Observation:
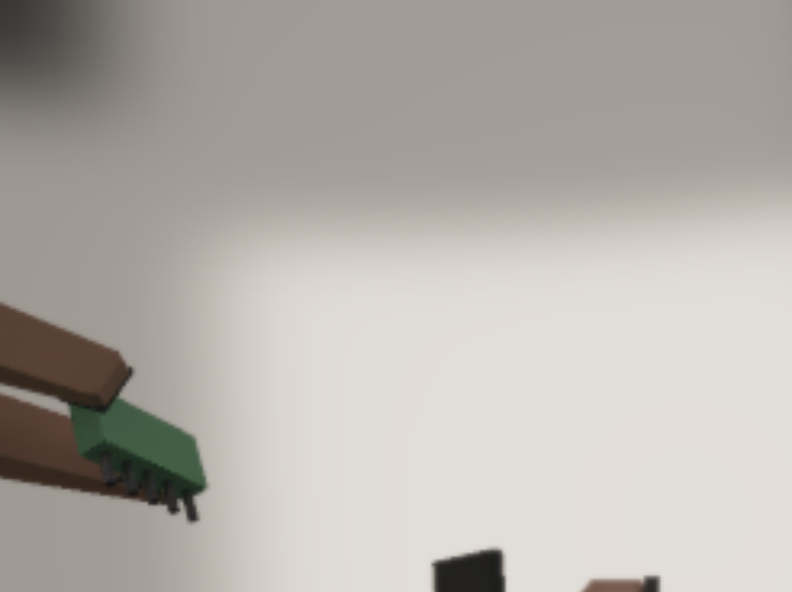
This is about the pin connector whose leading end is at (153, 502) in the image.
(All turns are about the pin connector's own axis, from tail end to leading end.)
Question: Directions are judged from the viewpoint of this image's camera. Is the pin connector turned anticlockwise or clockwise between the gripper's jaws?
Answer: anticlockwise
